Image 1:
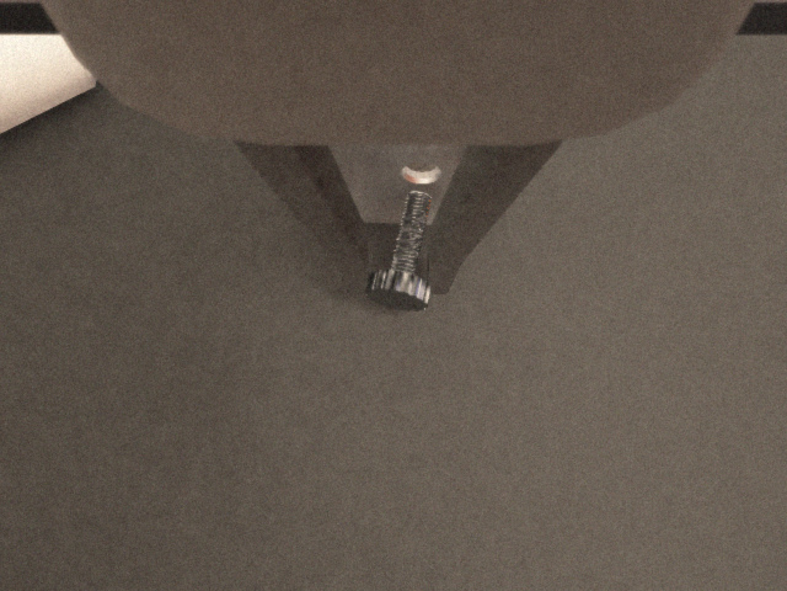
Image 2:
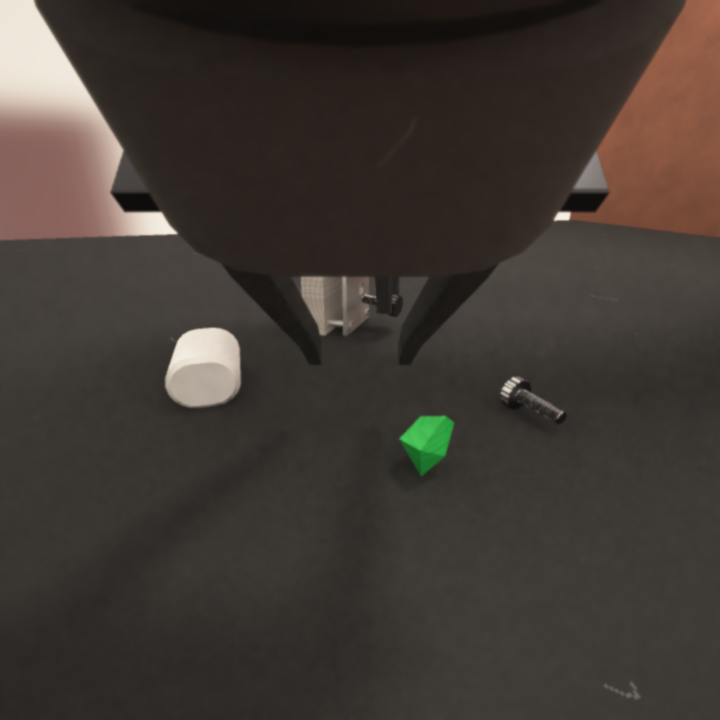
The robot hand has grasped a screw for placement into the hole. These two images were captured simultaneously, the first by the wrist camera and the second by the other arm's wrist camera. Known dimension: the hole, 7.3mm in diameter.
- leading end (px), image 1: [419, 196]
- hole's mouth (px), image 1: [421, 173]
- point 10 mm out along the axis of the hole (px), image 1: [419, 212]
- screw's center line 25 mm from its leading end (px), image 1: [397, 295]
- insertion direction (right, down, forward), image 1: [0.05, -0.92, 0.38]
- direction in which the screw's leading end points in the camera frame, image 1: [0.21, -0.93, 0.31]
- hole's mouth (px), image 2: [360, 288]
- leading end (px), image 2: [363, 298]
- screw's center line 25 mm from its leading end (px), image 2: [396, 306]
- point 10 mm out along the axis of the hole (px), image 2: [374, 289]
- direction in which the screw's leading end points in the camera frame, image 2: [-0.86, -0.26, 0.44]
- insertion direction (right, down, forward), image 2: [-0.93, -0.14, 0.33]
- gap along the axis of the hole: 2.1 mm
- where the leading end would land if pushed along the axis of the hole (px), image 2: [360, 298]
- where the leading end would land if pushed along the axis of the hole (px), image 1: [419, 188]
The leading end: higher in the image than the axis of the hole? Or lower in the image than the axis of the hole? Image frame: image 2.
lower
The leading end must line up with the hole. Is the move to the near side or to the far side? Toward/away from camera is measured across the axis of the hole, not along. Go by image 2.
near side
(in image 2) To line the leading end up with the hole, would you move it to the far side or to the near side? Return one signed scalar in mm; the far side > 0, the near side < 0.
-1.7
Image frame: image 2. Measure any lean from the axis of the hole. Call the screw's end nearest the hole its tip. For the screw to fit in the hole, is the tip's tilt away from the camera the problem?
Yes
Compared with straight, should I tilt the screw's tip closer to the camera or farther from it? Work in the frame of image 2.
Closer to the camera.
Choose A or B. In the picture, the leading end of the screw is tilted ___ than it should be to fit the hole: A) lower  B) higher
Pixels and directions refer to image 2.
B
